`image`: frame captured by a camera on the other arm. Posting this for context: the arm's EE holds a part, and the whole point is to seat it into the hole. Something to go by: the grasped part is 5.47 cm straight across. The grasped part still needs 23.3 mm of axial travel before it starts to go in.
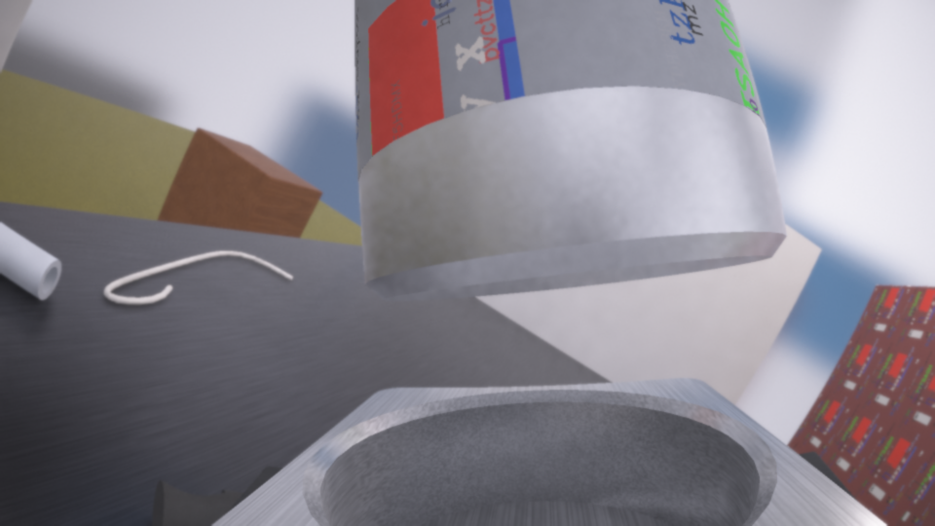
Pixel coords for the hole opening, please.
(539, 451)
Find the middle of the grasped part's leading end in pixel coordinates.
(578, 282)
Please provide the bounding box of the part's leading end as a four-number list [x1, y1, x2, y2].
[384, 255, 771, 301]
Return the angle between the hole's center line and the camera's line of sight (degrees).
67°
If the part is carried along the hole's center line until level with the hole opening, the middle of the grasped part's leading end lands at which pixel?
(580, 449)
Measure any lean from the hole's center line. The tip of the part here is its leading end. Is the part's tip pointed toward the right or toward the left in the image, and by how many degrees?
Toward the right, 4°
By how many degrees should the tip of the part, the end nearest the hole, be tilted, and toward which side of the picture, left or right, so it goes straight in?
4° to the left
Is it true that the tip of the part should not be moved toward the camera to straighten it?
Yes
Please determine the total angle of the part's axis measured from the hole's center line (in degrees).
6°
